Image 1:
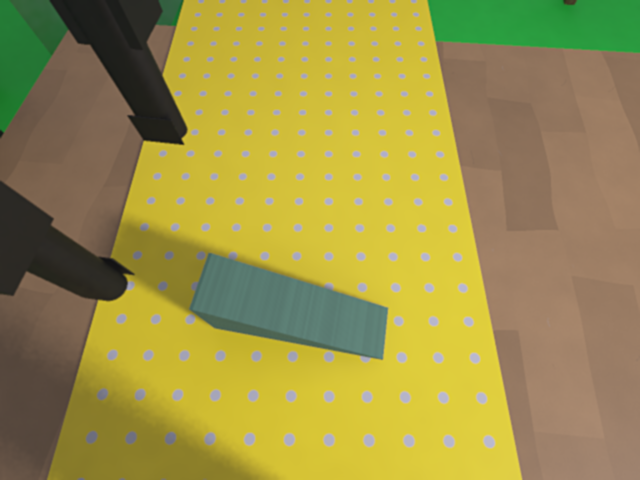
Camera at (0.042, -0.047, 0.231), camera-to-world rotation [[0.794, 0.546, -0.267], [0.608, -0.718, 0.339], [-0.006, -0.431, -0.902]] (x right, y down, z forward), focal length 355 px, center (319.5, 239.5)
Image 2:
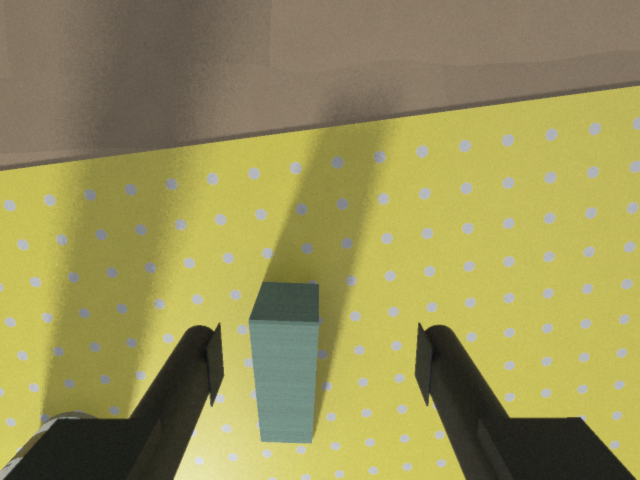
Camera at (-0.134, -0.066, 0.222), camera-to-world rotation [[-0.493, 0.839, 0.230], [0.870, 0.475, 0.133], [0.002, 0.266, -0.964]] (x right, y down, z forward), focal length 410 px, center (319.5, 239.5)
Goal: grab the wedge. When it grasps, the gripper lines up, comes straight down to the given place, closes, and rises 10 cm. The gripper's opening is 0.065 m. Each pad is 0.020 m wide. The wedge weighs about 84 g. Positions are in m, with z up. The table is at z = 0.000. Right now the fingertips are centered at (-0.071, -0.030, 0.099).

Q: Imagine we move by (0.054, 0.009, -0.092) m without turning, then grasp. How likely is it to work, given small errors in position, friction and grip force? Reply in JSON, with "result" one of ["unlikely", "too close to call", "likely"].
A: {"result": "likely"}

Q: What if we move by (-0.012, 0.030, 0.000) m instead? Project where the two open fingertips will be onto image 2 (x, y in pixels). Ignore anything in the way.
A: (317, 360) and (508, 359)

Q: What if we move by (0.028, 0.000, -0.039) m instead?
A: (215, 352) and (361, 351)
